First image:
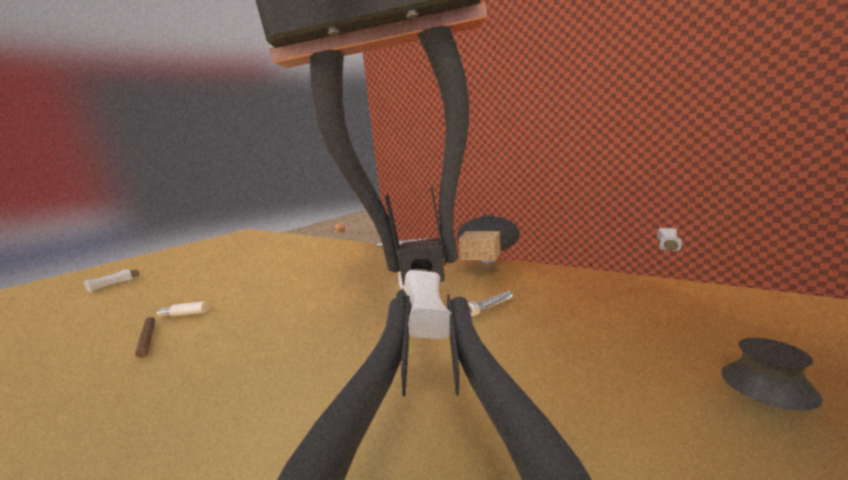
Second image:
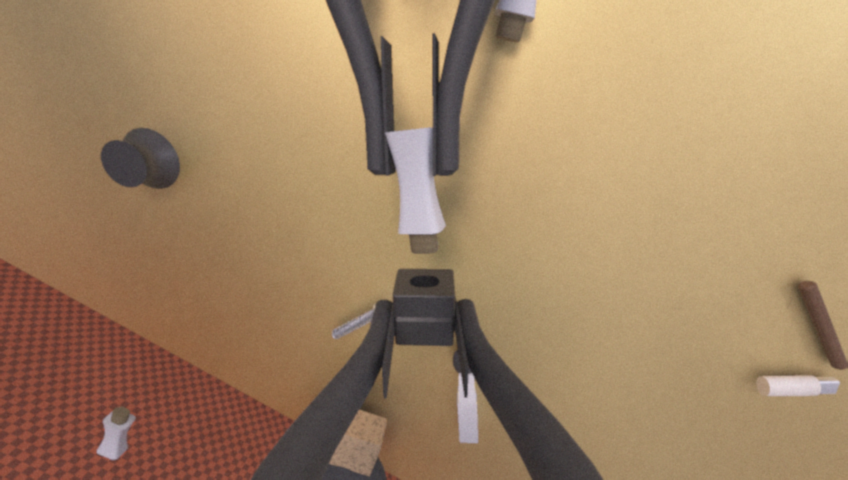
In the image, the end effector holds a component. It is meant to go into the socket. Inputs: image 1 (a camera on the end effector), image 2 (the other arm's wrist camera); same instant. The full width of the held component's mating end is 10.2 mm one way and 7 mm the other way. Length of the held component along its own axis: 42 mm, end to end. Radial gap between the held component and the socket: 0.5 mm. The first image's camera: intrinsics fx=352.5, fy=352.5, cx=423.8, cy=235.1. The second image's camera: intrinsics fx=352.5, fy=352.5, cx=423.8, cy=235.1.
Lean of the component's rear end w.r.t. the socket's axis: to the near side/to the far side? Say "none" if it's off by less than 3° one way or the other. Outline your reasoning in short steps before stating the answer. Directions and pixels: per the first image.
If it were straight, the component would be seen about 17° from end-on
It's seen about 24° from end-on
Its rear end leans 24 - 17 = 7° to the far side, so its tip points to the near side
Answer: far side
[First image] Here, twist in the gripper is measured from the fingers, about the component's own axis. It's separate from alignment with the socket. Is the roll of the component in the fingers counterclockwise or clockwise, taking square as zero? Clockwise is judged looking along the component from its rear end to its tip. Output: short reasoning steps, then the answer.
Across its tip, its midline runs from (410, 275) to (430, 277)
Square in the fingers, that would run from (410, 276) to (430, 275)
So it's rolled about 10° clockwise
Answer: clockwise
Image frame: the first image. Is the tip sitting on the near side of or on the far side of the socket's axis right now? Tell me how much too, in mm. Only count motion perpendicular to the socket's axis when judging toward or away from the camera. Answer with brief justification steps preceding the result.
The first image: tip at (420, 276), socket at (421, 266)
The second image: tip at (424, 250), socket at (424, 281)
Let g be the gap along the axis, d the offset away from the first image's camera, and s the offset to the right in the first image
s ≈ 0.3 mm
In the first image it looks 4.5 mm out along the axis: 0.26 g + 0.97 d = 4.5
In the second image it looks 10.9 mm out along the axis: 0.84 g + 0.51 d + 0.18 s = 10.9
Solving: g = 12.1 mm, d = 1.4 mm
Answer: far side, 1.4 mm
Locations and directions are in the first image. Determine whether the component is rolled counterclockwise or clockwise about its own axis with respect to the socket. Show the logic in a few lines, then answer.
Across its tip, its midline runs from (410, 275) to (430, 277)
Matched to the socket, that would run from (410, 277) to (430, 274)
So it's rolled about 16° clockwise
Answer: clockwise
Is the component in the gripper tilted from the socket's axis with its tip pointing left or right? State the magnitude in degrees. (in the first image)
left, 8°
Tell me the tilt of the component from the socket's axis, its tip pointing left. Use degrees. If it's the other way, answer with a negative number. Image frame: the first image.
8
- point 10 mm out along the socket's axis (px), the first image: (420, 271)
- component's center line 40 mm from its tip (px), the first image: (429, 321)
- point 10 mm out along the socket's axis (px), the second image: (424, 257)
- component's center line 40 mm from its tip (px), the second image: (411, 135)
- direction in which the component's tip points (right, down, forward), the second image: [0.11, 0.95, 0.29]
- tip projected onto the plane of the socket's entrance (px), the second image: (425, 279)
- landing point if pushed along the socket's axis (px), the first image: (421, 269)
